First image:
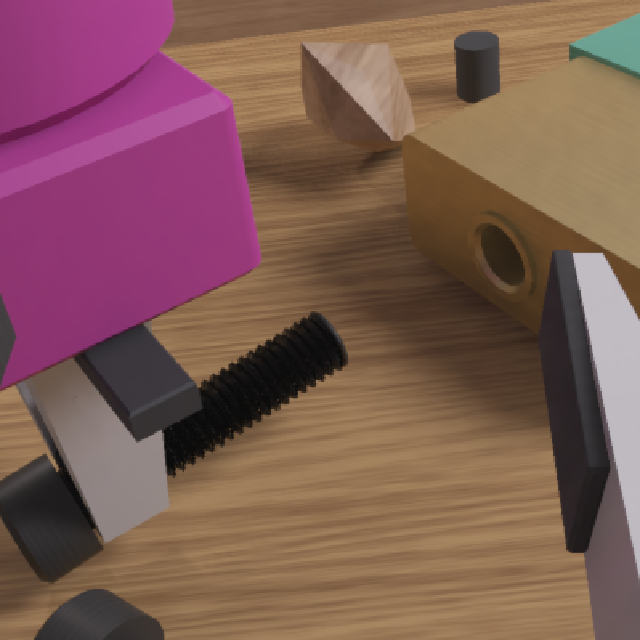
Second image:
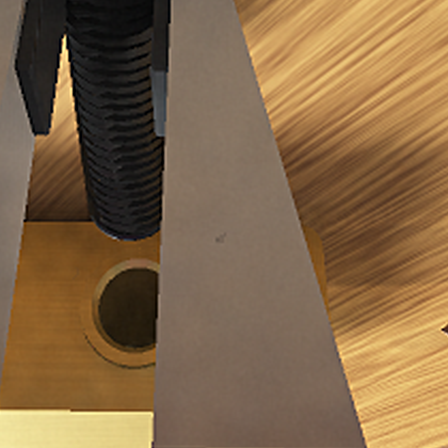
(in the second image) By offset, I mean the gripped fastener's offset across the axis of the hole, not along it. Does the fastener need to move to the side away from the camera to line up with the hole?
Yes
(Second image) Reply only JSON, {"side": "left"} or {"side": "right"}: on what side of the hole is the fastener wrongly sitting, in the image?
{"side": "right"}
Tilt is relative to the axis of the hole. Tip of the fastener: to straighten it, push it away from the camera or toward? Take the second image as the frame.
Away
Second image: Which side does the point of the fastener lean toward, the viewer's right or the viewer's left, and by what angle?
The viewer's left, 2°
